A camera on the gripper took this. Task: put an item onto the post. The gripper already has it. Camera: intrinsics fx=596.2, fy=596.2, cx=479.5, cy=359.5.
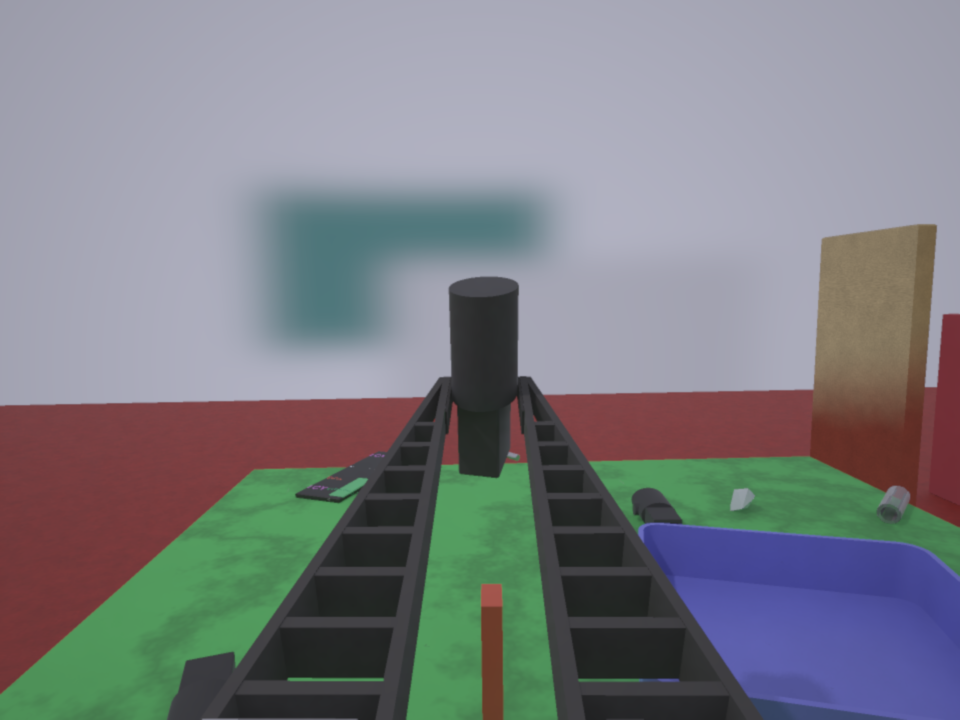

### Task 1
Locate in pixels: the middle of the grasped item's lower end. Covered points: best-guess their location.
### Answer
[485, 460]
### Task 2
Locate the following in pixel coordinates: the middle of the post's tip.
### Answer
[491, 594]
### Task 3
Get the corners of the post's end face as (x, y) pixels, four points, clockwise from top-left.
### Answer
[481, 583], [501, 583], [502, 606], [480, 606]
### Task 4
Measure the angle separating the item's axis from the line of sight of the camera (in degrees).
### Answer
60
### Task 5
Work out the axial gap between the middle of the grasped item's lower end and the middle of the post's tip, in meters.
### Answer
0.038
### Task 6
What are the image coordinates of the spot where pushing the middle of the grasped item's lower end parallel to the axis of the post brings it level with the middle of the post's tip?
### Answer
[487, 585]
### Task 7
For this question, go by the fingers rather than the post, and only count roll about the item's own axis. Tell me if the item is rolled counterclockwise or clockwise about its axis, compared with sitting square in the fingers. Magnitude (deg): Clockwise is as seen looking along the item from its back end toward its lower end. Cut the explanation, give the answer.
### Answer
12° clockwise
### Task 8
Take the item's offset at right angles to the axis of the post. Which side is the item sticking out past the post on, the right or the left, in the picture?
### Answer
left
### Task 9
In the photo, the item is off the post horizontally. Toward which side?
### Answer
The left side
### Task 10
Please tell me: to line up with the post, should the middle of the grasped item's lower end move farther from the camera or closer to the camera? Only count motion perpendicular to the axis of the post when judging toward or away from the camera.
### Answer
Closer
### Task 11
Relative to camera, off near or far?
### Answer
Far
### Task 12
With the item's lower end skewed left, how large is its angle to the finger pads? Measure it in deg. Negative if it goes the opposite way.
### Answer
0
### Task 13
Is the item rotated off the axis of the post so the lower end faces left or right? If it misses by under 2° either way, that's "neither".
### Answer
neither
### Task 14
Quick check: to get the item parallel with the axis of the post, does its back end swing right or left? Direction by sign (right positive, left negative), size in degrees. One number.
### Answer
0
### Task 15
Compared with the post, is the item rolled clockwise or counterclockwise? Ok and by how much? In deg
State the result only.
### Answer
12° clockwise
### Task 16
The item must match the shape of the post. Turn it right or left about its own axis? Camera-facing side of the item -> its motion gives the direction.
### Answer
Right
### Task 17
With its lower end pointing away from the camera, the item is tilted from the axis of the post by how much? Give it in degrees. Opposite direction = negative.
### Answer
13
